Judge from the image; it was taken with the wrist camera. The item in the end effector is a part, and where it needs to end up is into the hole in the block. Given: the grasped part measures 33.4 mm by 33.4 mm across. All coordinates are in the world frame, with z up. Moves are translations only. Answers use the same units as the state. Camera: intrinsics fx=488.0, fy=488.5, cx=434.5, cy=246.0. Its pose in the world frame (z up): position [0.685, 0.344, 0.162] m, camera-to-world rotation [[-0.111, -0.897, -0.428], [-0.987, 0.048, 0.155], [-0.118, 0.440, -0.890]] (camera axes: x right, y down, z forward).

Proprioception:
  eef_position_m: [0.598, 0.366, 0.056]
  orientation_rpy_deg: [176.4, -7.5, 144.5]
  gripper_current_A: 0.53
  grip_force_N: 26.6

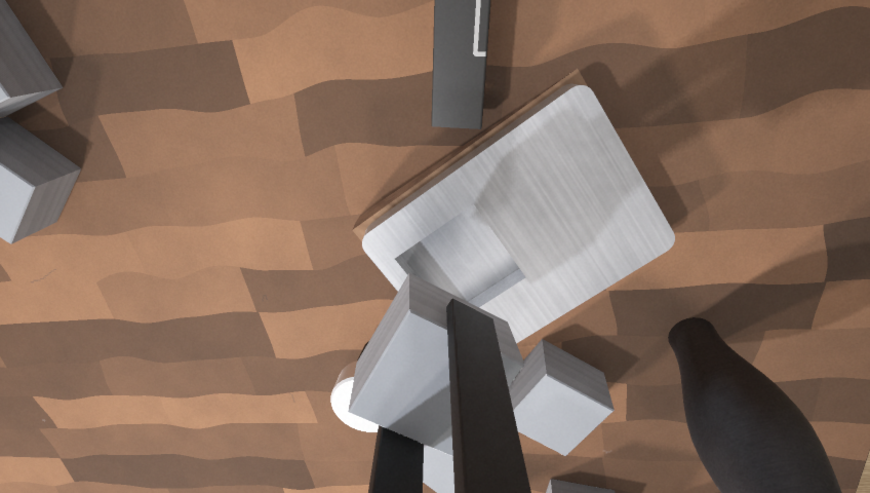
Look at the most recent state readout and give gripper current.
0.53 A
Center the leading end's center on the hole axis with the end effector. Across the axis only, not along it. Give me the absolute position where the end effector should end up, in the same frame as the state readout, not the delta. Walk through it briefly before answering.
Now at [0.598, 0.366, 0.056]
Move by [0.006, -0.012, -0.002]
x: 0.598 + 0.006 = 0.604
y: 0.366 - 0.012 = 0.354
z: 0.056 - 0.002 = 0.054
Answer: [0.604, 0.354, 0.054]
